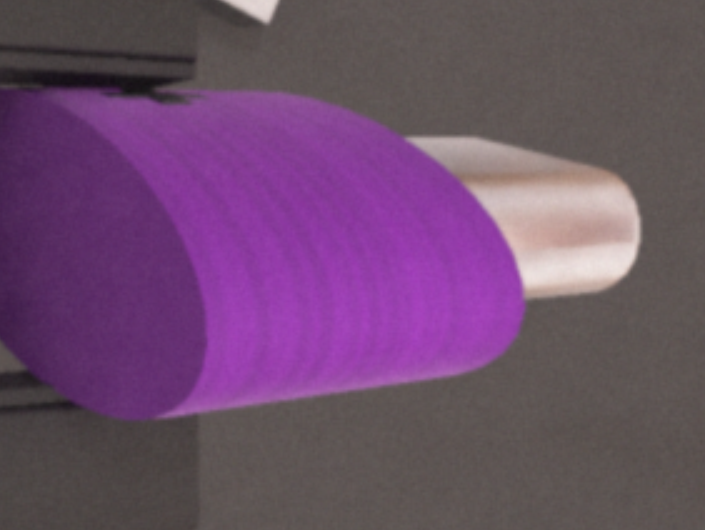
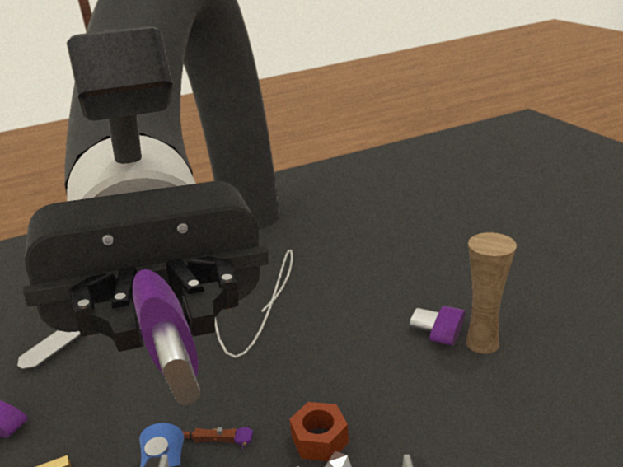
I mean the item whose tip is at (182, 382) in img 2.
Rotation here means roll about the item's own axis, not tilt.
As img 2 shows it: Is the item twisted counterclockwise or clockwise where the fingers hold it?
counterclockwise
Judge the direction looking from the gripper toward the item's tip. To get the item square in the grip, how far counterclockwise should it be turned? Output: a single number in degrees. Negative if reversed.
12
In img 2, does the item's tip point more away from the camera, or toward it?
toward
